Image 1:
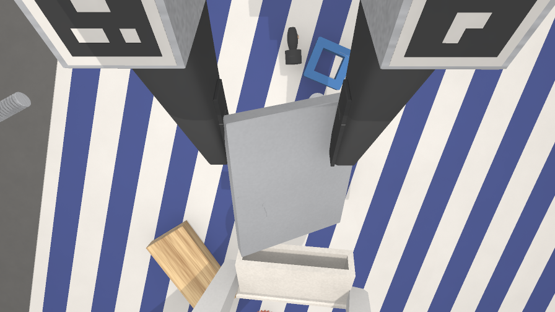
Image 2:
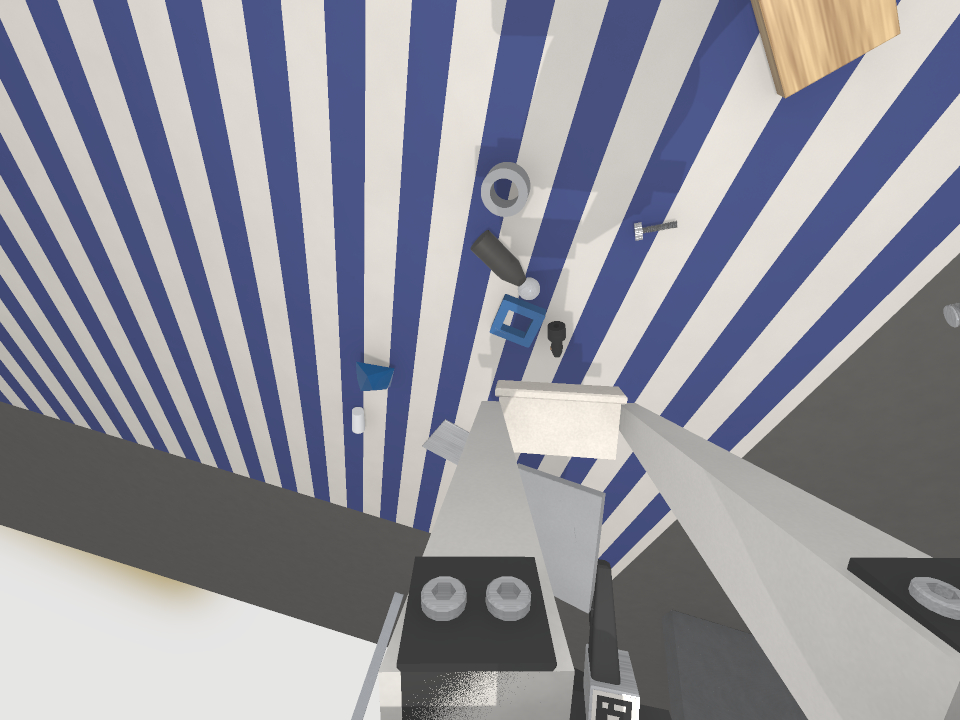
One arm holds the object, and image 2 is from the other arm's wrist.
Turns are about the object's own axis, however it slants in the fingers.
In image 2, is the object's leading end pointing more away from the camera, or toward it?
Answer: toward
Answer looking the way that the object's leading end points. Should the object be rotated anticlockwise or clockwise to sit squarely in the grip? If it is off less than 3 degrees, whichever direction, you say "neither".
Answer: clockwise
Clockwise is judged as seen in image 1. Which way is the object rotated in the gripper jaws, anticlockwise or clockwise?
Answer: anticlockwise
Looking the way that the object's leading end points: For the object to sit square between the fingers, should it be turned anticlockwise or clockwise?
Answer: clockwise
